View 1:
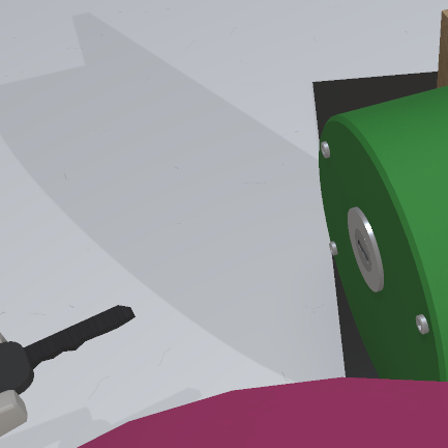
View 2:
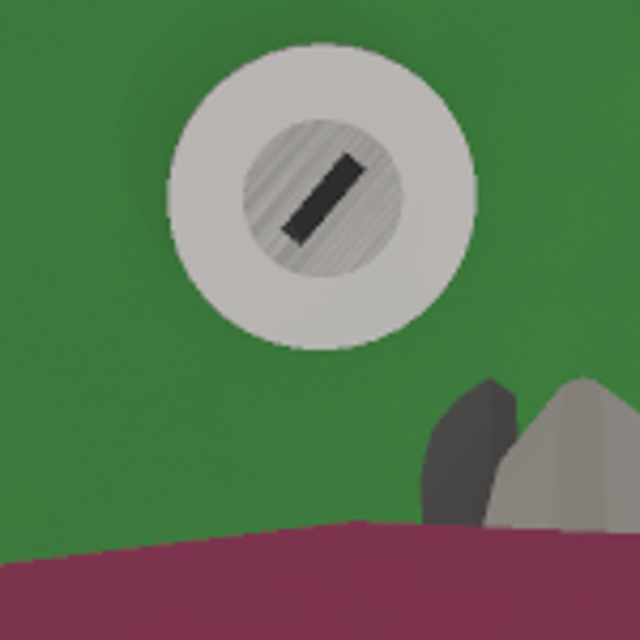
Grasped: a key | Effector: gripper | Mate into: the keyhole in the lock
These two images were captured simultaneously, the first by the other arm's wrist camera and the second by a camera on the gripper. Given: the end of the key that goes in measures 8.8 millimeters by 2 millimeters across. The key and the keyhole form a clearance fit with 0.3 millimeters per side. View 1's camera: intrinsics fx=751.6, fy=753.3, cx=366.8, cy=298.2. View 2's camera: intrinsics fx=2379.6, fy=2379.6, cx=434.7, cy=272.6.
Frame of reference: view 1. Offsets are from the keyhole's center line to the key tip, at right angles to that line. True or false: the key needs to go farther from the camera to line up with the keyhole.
True

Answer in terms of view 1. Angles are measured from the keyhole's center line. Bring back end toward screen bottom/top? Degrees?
Toward screen top, 7.9°

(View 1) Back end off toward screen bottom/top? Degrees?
Toward screen bottom, 7.9°

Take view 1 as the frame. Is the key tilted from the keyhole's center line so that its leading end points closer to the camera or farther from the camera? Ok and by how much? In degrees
4.8° farther

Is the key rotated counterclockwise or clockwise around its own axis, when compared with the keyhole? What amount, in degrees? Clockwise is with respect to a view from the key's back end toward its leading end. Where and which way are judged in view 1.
2.8° counterclockwise

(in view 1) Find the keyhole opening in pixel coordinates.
(363, 250)

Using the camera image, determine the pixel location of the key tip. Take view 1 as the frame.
(133, 312)

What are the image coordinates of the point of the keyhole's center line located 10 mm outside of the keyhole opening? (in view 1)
(334, 259)

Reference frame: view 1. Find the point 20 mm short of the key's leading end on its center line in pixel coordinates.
(68, 341)

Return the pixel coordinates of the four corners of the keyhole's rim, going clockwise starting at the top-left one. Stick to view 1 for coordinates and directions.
(357, 238), (368, 257), (368, 263), (357, 243)

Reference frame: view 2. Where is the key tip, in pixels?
(457, 422)

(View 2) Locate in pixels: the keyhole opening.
(323, 199)

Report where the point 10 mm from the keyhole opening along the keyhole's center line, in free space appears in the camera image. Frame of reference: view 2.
(331, 216)

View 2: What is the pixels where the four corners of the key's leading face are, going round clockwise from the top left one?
(458, 397), (483, 415), (457, 447), (432, 429)

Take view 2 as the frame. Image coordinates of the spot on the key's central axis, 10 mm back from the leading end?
(458, 482)

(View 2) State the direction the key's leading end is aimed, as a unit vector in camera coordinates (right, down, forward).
[0.01, -0.29, 0.96]

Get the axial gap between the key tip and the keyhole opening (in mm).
74

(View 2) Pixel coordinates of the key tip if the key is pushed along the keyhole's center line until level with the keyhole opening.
(356, 225)

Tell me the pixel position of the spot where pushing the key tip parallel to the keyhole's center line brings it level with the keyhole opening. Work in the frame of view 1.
(362, 242)
